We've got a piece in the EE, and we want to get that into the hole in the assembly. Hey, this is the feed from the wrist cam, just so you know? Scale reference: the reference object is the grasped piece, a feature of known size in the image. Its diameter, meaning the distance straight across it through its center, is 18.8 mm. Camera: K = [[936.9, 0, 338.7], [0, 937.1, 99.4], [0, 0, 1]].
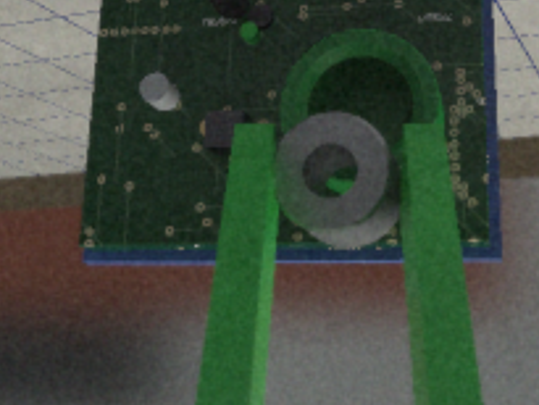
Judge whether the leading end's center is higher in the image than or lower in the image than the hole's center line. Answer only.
lower

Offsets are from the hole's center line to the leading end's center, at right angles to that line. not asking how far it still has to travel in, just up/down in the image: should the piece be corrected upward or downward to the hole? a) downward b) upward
b

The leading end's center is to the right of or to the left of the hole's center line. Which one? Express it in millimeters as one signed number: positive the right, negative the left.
-1

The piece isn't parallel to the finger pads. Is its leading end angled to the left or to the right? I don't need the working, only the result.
right

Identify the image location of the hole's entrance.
[358, 103]

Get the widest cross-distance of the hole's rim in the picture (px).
108 px

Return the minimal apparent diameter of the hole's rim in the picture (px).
102 px

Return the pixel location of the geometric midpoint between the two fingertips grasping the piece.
[339, 165]

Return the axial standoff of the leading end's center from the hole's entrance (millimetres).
5 mm

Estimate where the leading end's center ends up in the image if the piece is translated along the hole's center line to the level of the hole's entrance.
[353, 196]

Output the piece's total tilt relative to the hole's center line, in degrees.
2.0 deg
